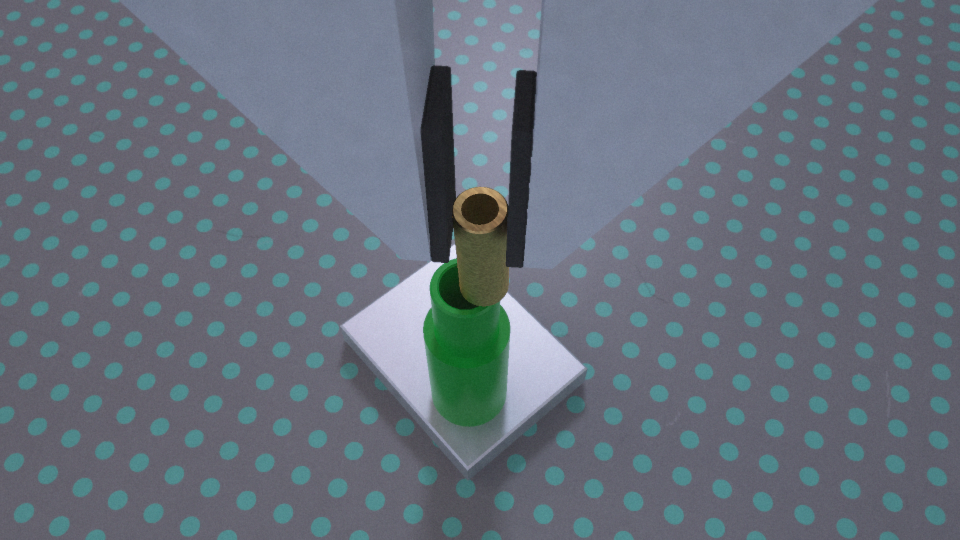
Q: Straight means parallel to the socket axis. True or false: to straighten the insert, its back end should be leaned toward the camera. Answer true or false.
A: false
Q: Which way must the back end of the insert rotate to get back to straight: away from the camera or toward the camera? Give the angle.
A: Away from the camera, 1.7°
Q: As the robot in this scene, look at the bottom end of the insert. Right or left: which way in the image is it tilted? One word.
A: right
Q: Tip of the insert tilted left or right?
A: Right
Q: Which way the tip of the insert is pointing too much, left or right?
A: It points too much to the right.
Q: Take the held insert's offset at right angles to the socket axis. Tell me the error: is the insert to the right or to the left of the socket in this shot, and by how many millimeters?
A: To the right, 3.1 millimeters
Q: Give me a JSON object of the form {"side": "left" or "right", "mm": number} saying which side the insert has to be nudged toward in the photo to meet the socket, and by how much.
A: {"side": "left", "mm": 3.1}
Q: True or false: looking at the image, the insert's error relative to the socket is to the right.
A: True
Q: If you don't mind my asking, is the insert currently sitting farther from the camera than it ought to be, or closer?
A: closer
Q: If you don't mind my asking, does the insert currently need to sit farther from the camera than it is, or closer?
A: farther
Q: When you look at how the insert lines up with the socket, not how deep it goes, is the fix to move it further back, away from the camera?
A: Yes
